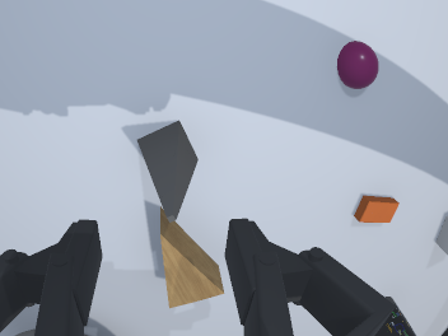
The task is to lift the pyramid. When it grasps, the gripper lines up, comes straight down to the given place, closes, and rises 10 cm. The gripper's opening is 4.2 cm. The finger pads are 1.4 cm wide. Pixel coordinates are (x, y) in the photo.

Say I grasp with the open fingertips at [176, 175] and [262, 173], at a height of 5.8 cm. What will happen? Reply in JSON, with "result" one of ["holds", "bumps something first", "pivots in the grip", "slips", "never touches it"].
{"result": "bumps something first"}
